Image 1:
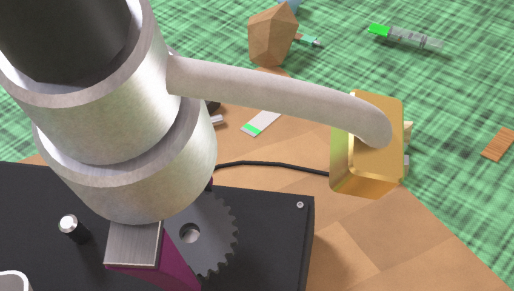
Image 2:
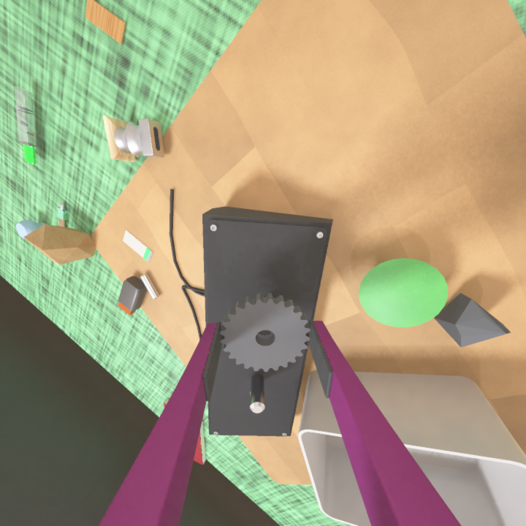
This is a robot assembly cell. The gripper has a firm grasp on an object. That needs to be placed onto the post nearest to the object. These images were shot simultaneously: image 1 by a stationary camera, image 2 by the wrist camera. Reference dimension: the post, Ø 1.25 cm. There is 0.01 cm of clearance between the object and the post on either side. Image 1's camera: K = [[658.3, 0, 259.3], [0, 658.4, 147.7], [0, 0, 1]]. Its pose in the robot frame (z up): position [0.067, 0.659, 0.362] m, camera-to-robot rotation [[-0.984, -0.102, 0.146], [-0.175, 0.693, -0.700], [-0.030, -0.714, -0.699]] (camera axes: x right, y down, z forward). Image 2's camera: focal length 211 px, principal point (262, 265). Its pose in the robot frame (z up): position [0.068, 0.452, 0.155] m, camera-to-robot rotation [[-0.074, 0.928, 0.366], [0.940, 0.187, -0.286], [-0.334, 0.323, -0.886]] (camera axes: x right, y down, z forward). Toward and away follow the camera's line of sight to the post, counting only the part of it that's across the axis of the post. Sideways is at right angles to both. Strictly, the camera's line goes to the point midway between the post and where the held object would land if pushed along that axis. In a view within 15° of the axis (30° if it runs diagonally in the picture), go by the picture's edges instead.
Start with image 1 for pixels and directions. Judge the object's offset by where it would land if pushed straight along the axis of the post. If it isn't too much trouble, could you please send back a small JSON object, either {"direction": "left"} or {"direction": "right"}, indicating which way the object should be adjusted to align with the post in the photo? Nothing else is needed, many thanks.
{"direction": "left"}

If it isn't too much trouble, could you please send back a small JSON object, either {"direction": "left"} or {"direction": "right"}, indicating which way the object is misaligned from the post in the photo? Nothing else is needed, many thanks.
{"direction": "right"}

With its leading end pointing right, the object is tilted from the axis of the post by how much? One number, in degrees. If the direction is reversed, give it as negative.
0
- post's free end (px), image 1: (190, 237)
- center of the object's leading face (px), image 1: (191, 236)
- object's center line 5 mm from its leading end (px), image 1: (190, 233)
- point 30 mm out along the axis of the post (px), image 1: (180, 222)
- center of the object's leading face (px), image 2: (265, 330)
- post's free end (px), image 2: (265, 329)
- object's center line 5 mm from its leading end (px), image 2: (265, 336)
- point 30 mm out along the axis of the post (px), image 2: (267, 365)
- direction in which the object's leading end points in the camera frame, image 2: [-0.02, -0.37, 0.93]
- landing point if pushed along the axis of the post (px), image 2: (264, 328)
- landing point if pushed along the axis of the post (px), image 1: (192, 237)

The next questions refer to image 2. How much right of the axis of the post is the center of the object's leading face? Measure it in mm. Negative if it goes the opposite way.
0
